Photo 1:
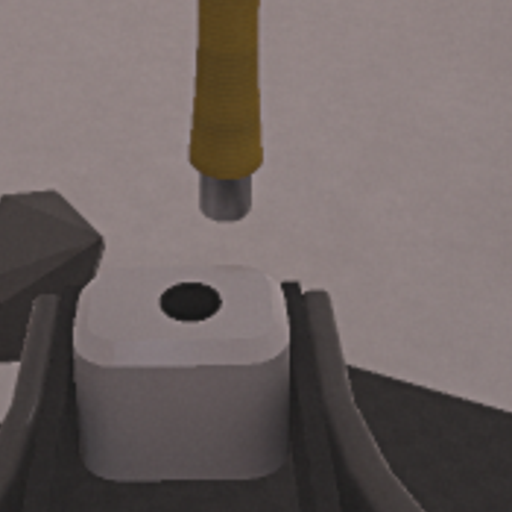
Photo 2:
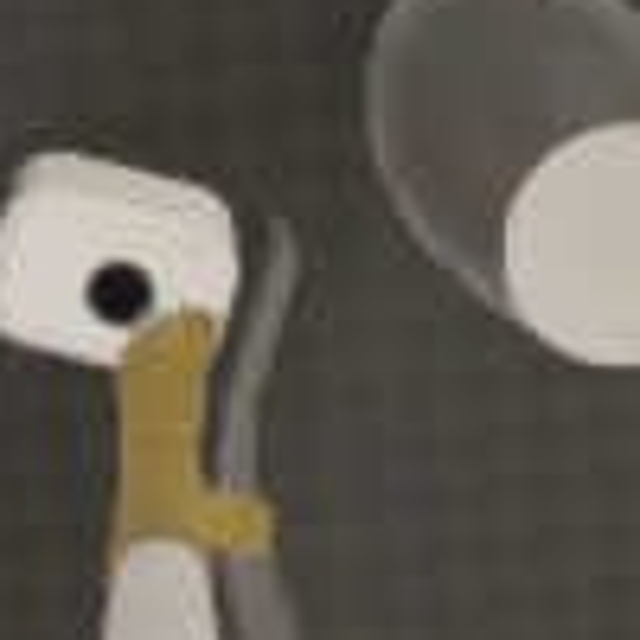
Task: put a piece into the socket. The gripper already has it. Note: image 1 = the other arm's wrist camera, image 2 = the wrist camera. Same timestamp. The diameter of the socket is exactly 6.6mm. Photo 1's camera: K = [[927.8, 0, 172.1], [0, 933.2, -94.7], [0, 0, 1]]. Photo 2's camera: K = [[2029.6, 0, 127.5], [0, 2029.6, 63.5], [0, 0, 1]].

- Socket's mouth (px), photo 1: (190, 301)
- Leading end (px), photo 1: (224, 206)
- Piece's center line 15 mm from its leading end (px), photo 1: (227, 86)
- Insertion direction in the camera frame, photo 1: [0.03, 0.97, 0.22]
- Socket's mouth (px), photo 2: (120, 294)
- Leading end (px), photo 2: (161, 337)
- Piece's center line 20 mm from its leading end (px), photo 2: (161, 440)
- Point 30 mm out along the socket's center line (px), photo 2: (111, 405)
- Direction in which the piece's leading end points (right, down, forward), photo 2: [0.02, -0.31, 0.95]
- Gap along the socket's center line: 1.14 cm
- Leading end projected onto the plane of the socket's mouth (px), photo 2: (161, 298)
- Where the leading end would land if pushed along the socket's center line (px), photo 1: (226, 297)

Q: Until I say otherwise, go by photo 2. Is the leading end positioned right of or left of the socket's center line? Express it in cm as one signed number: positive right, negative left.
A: 0.42

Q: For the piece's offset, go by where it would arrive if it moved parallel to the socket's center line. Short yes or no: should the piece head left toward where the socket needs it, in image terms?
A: Yes

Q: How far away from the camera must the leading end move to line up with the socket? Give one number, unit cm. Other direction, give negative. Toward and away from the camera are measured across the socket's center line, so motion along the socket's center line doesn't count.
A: -0.03

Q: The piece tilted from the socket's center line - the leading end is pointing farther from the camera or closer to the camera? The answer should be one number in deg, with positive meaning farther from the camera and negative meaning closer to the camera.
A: -6

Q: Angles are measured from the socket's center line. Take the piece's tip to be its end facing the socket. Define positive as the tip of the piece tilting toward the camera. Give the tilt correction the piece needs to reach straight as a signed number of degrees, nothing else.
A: -6
